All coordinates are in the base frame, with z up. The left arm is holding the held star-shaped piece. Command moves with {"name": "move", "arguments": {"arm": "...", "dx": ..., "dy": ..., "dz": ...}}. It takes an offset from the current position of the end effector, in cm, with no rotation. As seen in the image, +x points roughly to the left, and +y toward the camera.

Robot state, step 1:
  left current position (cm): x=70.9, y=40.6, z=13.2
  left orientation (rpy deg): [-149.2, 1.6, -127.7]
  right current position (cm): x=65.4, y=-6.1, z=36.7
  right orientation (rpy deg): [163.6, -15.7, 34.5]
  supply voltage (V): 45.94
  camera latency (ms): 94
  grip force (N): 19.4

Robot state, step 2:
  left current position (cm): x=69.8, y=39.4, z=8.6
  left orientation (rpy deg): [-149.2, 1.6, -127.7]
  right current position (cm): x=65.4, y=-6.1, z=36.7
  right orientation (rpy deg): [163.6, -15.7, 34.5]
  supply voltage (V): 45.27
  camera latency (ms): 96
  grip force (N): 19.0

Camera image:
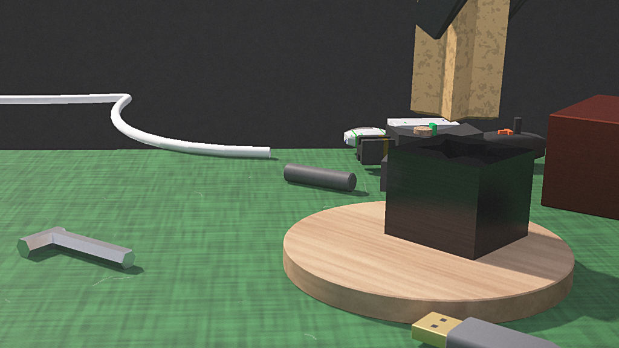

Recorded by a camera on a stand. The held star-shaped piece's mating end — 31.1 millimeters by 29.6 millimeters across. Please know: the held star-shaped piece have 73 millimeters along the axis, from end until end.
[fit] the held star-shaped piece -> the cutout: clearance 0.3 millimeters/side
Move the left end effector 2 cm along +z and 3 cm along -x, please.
{"name": "move", "arguments": {"arm": "left", "dx": -3.0, "dy": 0.0, "dz": 2.0}}

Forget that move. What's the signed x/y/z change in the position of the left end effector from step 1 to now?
x=-1.1, y=-1.2, z=-4.6
